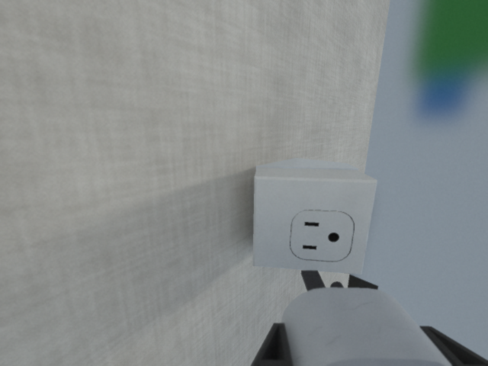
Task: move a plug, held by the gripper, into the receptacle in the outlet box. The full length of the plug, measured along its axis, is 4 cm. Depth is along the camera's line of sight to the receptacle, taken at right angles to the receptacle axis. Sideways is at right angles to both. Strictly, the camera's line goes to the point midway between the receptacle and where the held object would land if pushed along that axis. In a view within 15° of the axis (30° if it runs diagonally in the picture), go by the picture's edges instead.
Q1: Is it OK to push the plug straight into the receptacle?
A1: Not yet. Swing the plug's rear end 5° left and 3° to the near side, pivoting on its tip. Shift the plug 8 mm right and 5 mm to the near side. Then push it straight in.
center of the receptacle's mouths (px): (321, 236)
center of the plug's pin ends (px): (320, 285)
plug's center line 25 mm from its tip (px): (349, 348)
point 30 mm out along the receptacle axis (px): (339, 276)
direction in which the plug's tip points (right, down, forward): [0.02, -0.26, 0.97]
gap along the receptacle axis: 25 mm
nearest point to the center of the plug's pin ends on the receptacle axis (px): (336, 269)
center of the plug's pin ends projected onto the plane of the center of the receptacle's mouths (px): (309, 250)
